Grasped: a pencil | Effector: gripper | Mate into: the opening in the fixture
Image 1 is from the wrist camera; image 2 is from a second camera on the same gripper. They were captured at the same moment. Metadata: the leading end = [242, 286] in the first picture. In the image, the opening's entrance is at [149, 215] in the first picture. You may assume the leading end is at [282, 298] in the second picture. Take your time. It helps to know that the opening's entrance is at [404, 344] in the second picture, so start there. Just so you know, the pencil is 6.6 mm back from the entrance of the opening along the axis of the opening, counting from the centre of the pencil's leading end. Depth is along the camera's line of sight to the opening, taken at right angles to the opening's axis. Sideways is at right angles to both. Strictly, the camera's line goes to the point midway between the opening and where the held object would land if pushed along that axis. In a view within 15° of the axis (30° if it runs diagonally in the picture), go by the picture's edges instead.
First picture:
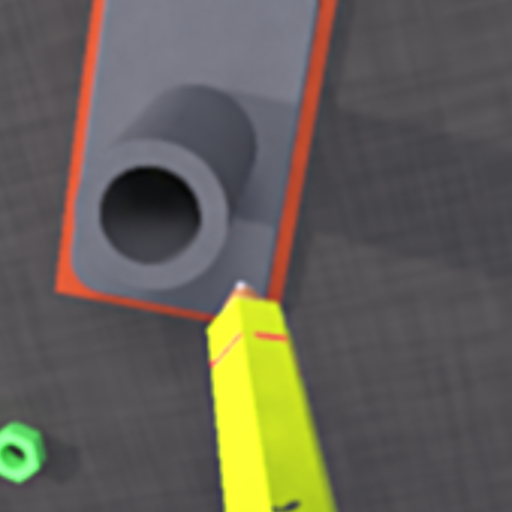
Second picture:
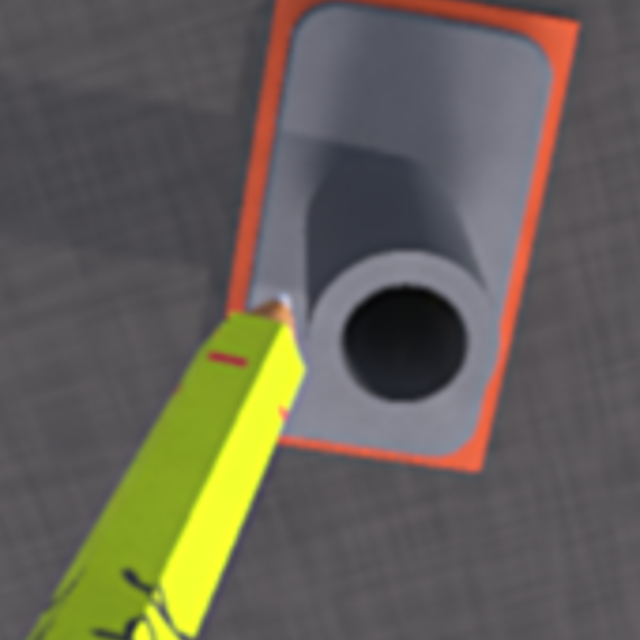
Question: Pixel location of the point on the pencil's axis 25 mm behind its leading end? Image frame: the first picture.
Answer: [254, 354]
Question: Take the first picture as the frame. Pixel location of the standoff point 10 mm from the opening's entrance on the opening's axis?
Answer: [137, 235]
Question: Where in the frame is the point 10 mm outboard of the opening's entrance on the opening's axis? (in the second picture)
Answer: [410, 377]
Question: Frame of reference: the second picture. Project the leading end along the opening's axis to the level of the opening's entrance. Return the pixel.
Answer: [283, 279]
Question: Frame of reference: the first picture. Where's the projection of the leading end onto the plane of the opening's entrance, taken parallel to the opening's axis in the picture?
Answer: [247, 271]
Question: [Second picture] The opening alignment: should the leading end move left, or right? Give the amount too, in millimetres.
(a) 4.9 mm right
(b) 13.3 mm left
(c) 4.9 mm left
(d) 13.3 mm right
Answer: d
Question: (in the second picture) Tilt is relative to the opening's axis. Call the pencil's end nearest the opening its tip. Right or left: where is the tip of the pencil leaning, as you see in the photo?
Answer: right
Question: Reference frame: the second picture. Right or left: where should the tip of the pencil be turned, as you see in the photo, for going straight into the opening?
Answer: left
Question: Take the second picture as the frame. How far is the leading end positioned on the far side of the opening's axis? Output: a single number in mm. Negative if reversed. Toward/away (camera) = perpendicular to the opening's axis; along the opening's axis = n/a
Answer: -9.4
